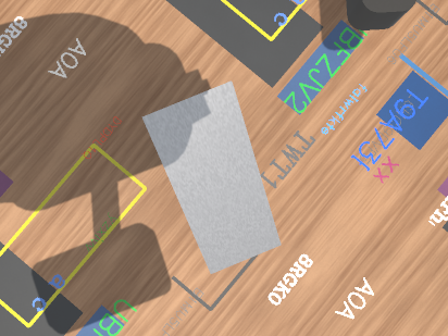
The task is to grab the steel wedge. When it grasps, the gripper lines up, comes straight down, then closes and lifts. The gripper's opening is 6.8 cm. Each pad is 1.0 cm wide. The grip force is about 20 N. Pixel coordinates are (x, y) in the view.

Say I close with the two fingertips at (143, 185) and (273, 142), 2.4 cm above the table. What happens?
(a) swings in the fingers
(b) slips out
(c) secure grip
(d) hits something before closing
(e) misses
c
